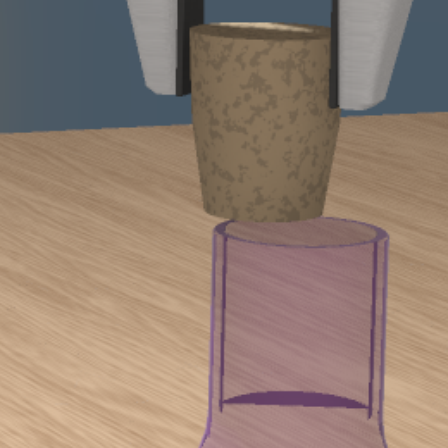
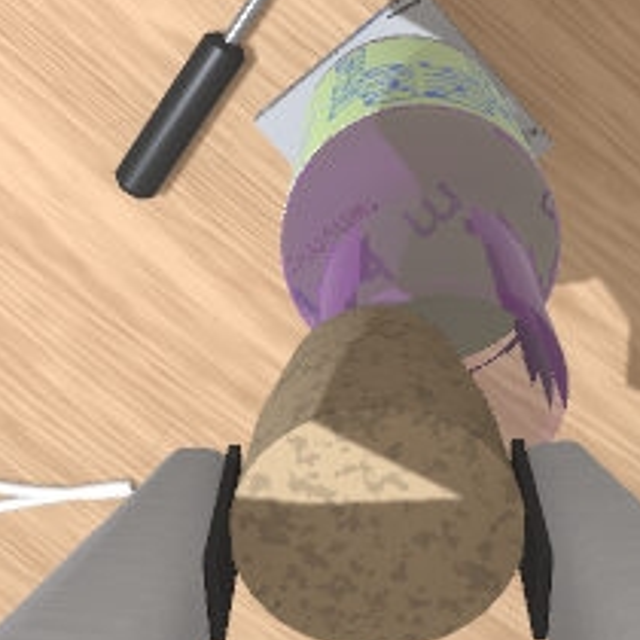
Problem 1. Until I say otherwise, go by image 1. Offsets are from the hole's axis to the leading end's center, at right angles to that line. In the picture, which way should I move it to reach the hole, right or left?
right
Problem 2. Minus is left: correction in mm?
7.1 mm
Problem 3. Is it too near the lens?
No
